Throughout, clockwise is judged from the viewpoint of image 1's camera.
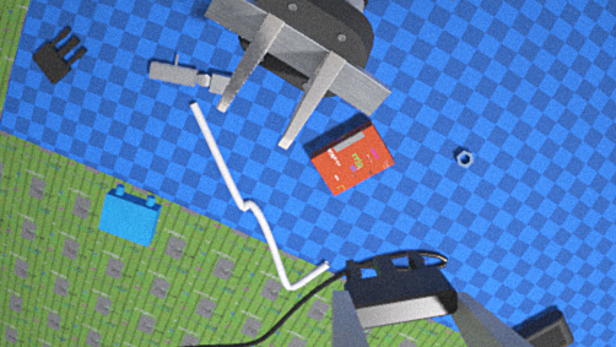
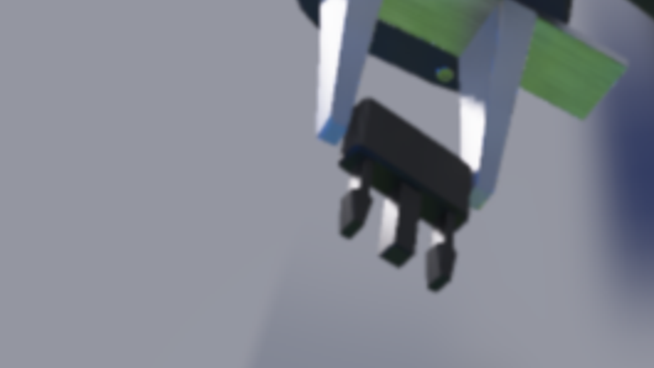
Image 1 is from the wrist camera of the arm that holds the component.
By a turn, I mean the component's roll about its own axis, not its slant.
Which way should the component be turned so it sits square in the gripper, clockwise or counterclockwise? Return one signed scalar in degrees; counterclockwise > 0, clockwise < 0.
-10
